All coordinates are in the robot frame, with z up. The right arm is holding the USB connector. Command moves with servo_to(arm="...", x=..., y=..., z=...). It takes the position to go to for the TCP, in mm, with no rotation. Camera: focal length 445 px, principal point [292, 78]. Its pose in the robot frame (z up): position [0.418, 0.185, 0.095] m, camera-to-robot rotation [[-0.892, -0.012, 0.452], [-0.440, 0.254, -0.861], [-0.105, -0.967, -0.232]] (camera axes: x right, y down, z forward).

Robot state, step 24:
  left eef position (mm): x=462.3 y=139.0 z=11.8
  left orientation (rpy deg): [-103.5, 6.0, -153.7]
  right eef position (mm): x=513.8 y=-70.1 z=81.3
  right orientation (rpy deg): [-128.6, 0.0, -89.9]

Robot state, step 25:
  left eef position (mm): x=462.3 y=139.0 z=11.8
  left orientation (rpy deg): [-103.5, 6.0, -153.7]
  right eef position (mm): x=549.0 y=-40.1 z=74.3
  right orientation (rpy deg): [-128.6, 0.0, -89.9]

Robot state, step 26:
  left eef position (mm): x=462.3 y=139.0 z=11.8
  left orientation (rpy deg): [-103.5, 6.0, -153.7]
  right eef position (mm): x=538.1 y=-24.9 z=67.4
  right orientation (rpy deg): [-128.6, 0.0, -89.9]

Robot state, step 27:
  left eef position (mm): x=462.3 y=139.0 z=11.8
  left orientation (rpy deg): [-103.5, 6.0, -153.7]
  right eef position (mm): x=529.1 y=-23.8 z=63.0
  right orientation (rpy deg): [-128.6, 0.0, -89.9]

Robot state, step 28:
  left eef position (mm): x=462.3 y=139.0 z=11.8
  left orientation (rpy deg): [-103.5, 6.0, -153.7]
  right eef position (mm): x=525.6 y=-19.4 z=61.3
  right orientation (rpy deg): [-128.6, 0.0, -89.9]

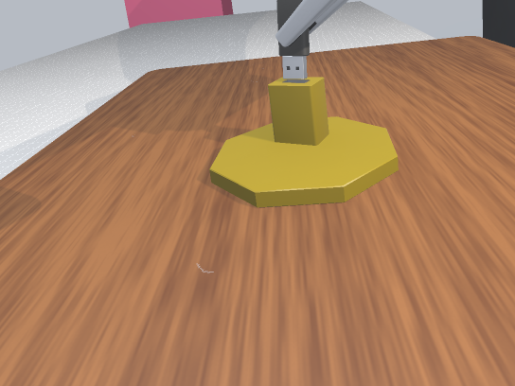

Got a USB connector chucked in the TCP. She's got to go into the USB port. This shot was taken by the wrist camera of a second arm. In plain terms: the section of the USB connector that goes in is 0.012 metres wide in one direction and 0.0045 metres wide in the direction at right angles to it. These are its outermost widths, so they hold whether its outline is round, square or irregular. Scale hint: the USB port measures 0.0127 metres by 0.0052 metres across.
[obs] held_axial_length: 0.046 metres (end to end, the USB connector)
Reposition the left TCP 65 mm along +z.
servo_to(arm="left", x=462.3, y=139.0, z=76.8)
